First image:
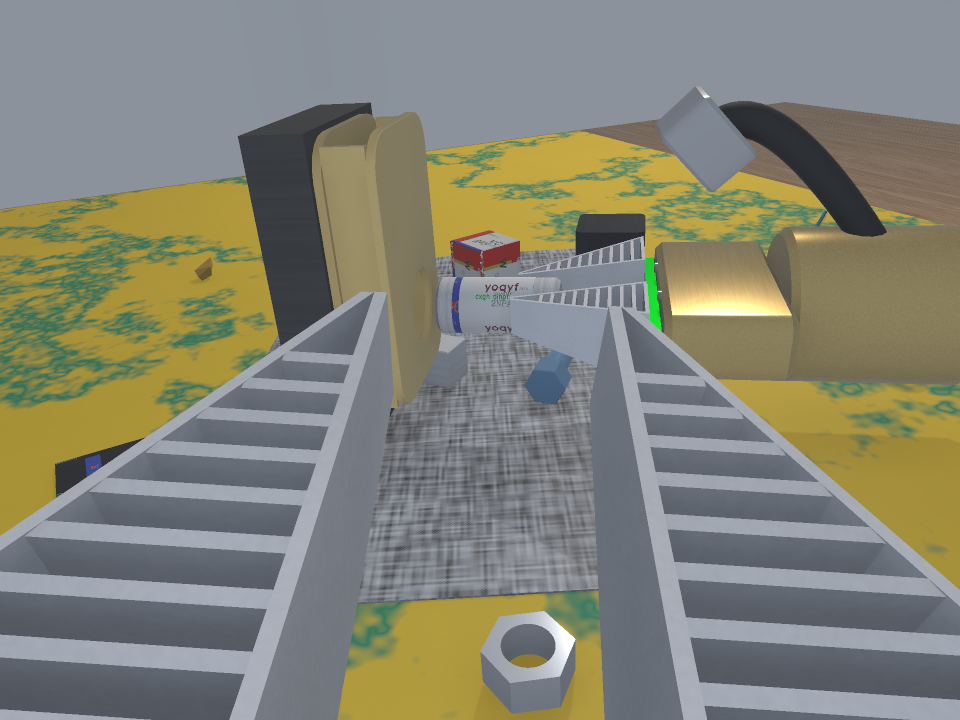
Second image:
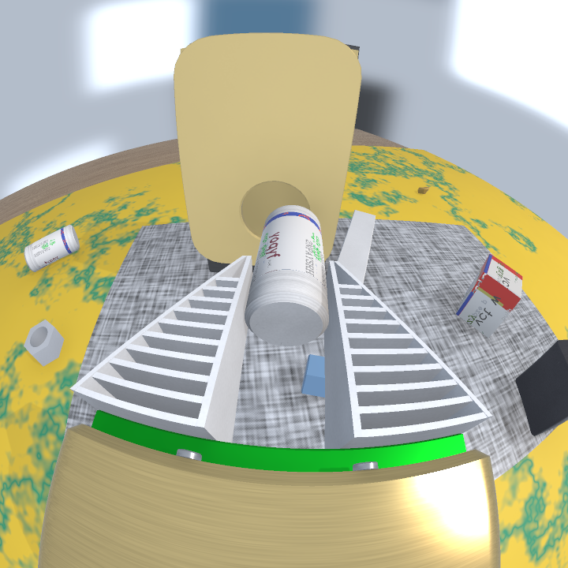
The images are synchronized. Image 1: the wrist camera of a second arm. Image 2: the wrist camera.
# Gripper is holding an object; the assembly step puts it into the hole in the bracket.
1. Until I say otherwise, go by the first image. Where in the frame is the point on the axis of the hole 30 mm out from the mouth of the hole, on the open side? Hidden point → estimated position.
[485, 305]
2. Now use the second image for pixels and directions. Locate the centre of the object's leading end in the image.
[292, 228]
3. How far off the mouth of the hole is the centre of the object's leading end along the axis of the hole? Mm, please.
5.8 mm
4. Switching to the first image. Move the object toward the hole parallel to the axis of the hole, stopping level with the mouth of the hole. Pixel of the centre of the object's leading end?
[428, 304]
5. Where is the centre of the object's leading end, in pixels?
[440, 304]
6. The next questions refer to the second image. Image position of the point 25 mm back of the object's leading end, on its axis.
[290, 260]
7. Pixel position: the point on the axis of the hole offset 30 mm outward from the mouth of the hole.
[268, 249]
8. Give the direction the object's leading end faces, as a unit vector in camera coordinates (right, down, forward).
[0.05, -0.68, 0.73]
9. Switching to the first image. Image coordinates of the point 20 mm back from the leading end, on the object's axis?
[480, 305]
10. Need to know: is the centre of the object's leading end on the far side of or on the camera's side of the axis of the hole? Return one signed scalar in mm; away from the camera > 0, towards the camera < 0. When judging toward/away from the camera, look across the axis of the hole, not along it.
10.1
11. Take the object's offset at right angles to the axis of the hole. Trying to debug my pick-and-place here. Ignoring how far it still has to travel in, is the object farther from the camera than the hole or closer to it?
Farther
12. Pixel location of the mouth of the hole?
[423, 304]
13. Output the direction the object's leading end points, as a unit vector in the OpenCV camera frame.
[-0.98, -0.03, 0.18]
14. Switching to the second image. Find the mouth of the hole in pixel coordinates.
[274, 214]
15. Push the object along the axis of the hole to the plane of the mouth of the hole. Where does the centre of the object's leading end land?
[292, 222]
